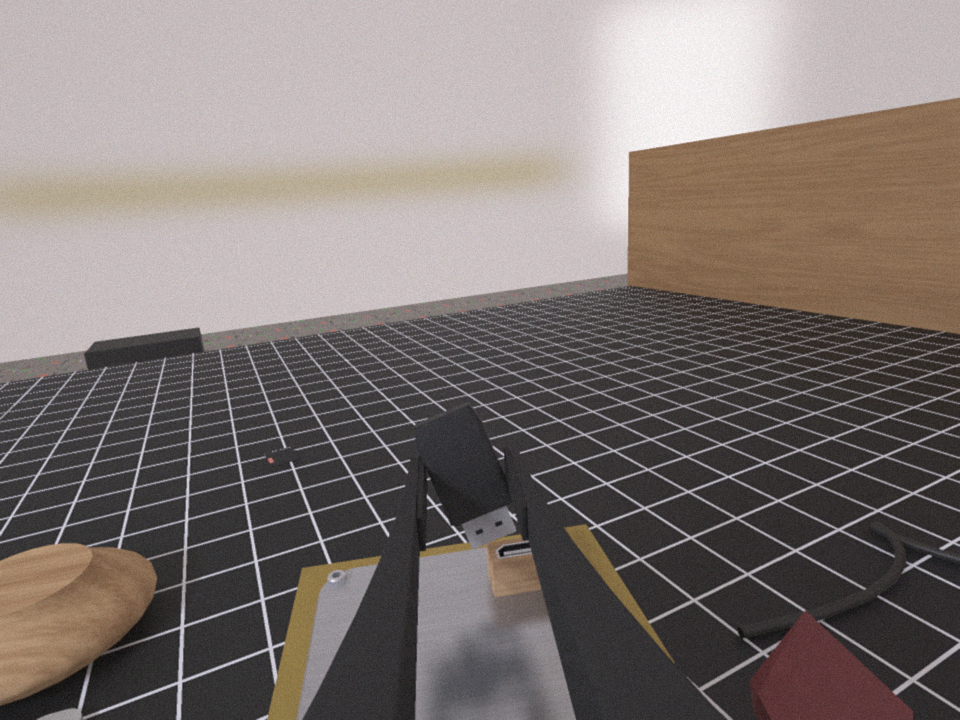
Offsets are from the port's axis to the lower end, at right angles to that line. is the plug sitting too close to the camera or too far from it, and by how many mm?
too close to the camera, 1.7 mm
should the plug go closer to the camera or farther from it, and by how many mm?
farther from the camera, 1.7 mm
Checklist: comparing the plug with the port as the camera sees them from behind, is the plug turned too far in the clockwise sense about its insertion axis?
Yes
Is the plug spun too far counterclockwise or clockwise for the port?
Clockwise
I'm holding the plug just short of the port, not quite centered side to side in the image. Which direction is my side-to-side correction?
Rightward.
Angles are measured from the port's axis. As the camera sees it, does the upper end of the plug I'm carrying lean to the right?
No
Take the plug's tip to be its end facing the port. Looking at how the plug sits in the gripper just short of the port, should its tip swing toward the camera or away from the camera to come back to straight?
Its tip should swing 11° away from the camera.
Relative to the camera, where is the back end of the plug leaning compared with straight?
Away from the camera
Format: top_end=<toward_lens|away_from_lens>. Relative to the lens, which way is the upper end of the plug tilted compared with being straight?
top_end=away_from_lens
